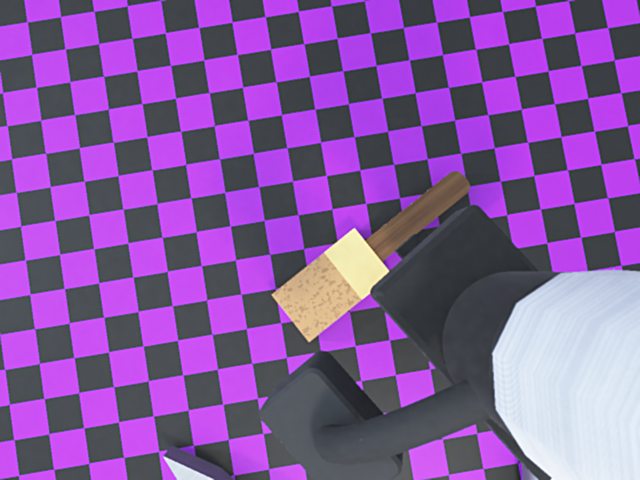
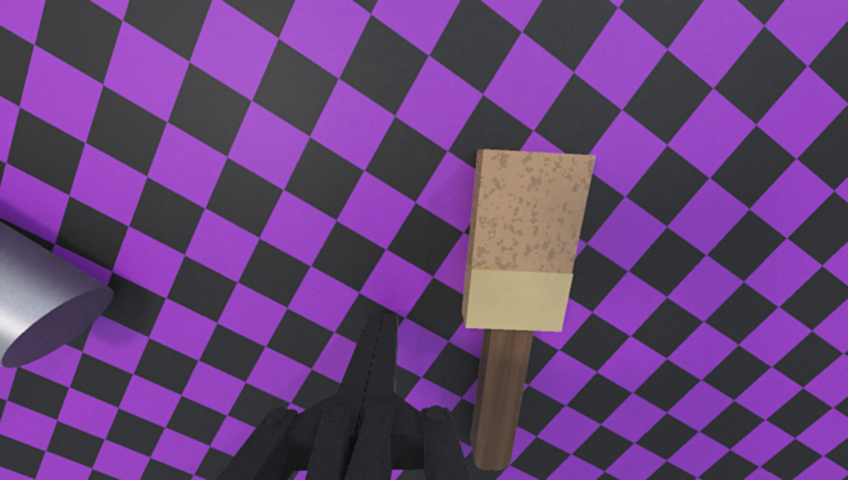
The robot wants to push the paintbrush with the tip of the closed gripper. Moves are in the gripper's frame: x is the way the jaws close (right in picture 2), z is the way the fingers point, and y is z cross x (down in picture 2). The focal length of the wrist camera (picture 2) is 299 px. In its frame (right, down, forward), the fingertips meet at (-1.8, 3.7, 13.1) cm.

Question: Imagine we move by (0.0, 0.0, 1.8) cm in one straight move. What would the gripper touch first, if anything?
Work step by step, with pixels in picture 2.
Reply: Path of the gripper's tip: (383, 325) to (388, 305)
Height above the table: 0.7 cm to -1.1 cm
After 0.7 cm, a finger hits the table at (385, 306).
Answer: The table

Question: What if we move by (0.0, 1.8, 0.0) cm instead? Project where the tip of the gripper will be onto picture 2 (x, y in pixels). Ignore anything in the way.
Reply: (385, 359)

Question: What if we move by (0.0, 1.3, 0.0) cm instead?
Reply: (384, 350)

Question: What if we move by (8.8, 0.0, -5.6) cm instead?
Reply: (697, 442)
